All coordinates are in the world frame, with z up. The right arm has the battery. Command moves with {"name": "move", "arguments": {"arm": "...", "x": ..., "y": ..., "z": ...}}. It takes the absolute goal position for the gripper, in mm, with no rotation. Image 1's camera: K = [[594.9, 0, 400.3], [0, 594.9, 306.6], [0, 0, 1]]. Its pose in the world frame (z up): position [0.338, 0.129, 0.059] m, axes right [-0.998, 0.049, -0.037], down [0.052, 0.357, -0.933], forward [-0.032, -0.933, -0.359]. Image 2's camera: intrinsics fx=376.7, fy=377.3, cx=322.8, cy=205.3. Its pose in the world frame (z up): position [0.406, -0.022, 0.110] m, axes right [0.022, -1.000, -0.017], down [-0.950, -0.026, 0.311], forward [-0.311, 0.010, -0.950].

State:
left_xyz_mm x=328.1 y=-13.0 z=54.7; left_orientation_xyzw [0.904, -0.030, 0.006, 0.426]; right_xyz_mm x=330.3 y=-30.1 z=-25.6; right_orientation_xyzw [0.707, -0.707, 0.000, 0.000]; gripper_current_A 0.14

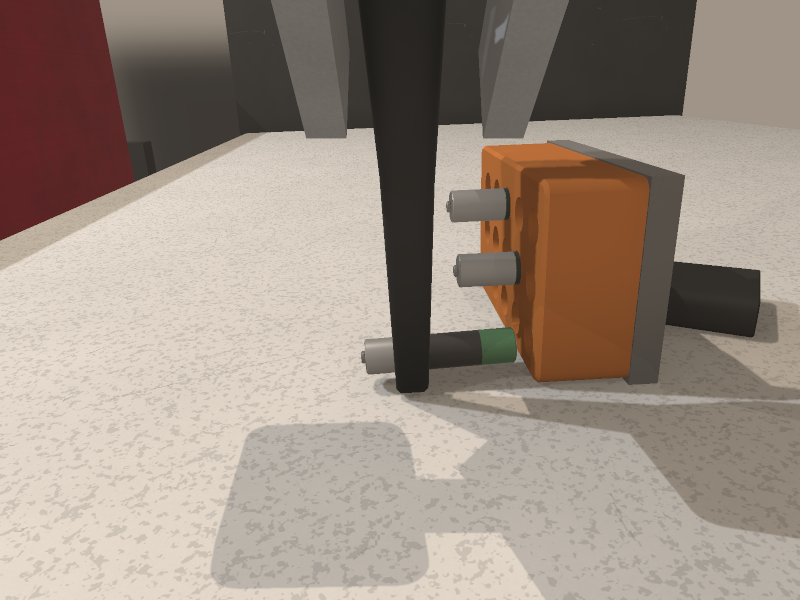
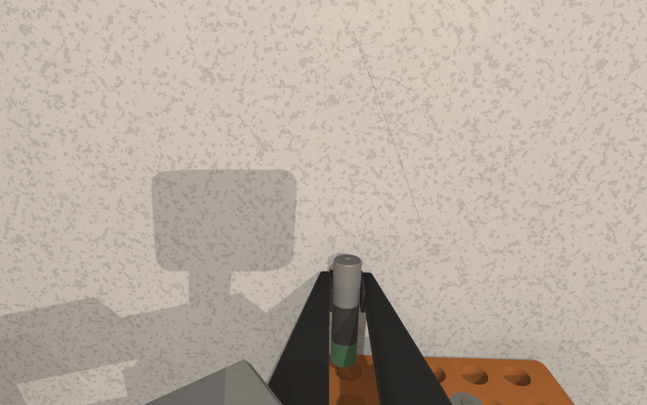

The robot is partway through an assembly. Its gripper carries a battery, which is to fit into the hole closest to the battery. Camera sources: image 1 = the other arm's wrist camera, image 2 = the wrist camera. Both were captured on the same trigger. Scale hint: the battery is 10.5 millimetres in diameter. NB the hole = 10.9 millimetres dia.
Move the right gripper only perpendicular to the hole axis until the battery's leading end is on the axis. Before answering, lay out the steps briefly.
Now at x=330.3 y=-30.1 z=-25.6
Move by x=0.0 y=-2.2 z=0.6
x: 330.3 + 0.0 = 330.3
y: -30.1 - 2.2 = -32.3
z: -25.6 + 0.6 = -25.0
Answer: {"name": "move", "arguments": {"arm": "right", "x": 330.3, "y": -32.3, "z": -25.0}}
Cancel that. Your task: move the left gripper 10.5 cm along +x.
{"name": "move", "arguments": {"arm": "left", "x": 433.1, "y": -13.0, "z": 54.7}}
